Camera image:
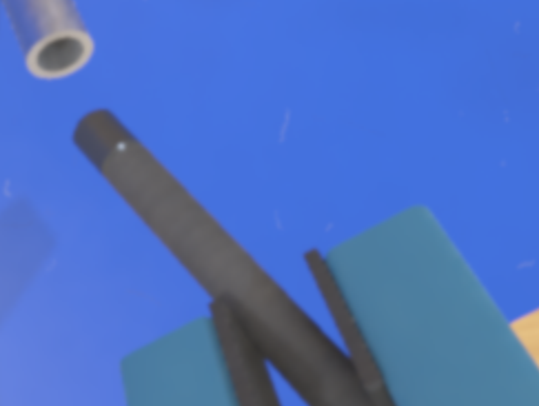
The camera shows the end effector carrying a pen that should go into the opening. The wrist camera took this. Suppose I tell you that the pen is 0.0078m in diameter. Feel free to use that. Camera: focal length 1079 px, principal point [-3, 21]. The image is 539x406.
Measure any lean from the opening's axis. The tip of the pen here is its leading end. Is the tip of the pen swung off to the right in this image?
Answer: No.
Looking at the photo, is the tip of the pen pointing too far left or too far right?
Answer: It's pointing too far left.
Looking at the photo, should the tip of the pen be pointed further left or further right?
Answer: It should be pointed further right.
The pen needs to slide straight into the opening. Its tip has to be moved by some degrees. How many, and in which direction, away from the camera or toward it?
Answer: 4 degrees, toward the camera.
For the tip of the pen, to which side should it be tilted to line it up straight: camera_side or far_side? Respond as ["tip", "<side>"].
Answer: ["tip", "camera_side"]
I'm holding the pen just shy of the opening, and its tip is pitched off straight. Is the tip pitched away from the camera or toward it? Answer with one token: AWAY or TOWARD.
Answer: AWAY
